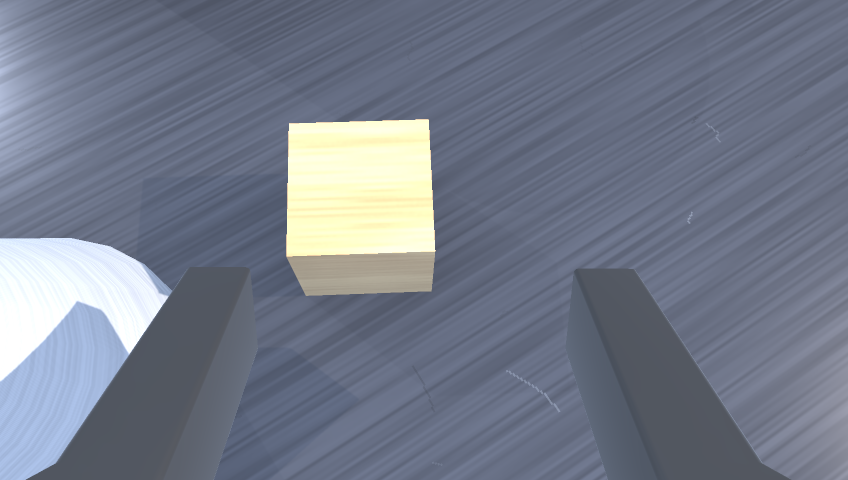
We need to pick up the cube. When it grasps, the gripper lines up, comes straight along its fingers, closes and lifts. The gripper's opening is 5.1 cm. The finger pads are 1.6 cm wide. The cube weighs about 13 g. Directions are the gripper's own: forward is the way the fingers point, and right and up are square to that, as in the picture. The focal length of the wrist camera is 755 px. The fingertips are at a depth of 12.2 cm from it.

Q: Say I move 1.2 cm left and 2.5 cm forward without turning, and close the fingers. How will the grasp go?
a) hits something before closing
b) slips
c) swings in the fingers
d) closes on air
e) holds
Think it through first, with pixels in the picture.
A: Open fingertips: [216, 245] and [483, 246]
Their height above the table: 2.4 cm
Way in: clear.
The fingers overlap it by 0.4 cm from their tips.
Width at the pads: 2.7 cm
Once gripped, the pads press on it head-on.
Weight: about 13 g
Center of mass: [364, 212]
The pads can hold that.
Answer: e

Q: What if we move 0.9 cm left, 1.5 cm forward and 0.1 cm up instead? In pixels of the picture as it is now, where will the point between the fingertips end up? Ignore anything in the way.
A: [364, 261]

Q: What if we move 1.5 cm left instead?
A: [319, 310]

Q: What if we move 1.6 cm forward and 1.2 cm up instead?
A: [410, 202]
